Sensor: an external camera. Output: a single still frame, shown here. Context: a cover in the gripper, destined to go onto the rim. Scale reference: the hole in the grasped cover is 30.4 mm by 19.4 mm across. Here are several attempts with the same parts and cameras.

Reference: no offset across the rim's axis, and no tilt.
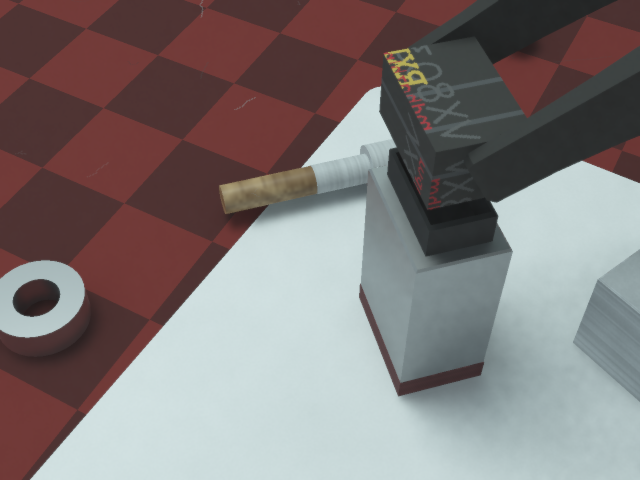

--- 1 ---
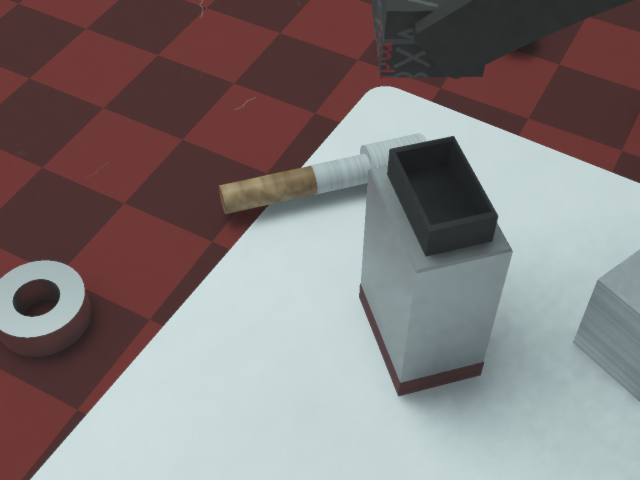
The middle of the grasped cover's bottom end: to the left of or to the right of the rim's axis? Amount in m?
Left, 0.0093 m

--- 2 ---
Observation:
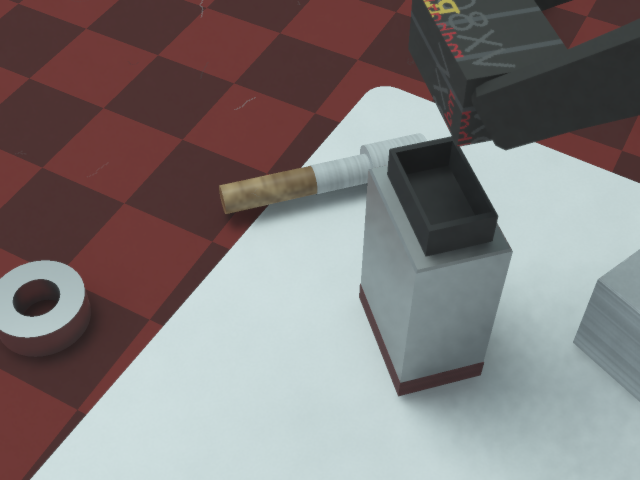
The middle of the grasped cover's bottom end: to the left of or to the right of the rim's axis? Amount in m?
Right, 0.0049 m

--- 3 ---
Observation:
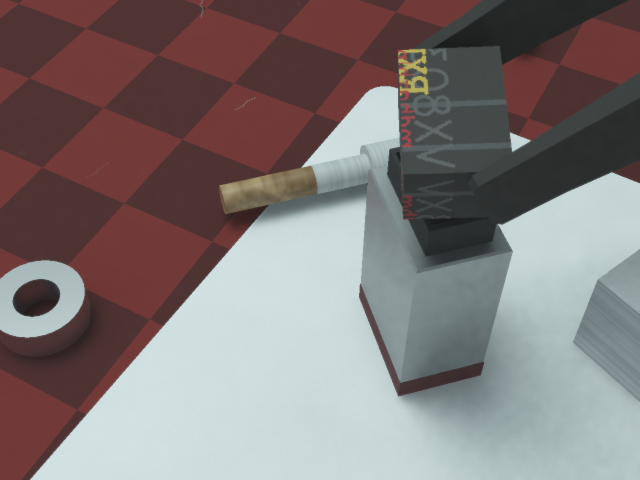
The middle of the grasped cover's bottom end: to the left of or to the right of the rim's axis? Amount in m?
Right, 0.0007 m

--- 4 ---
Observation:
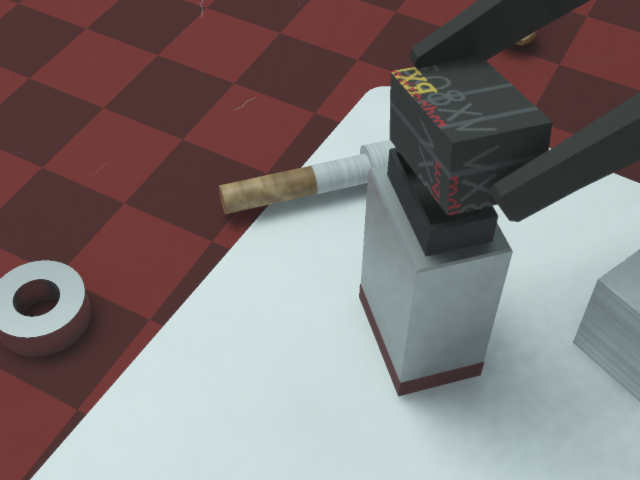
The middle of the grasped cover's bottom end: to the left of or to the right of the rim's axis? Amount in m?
Right, 0.0040 m

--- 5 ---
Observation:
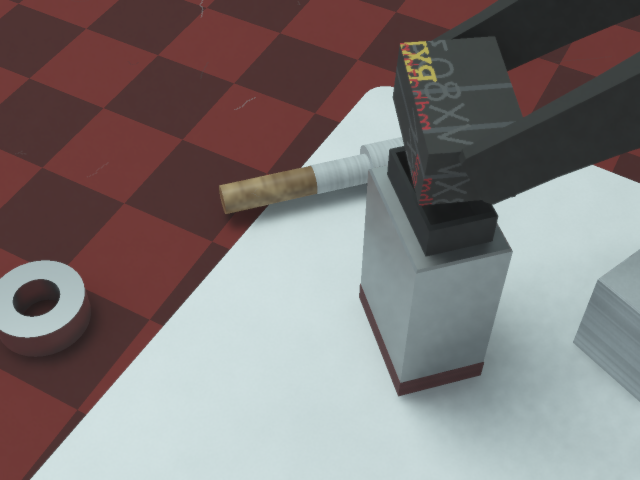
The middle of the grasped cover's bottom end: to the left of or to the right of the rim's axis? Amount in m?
Right, 0.0008 m
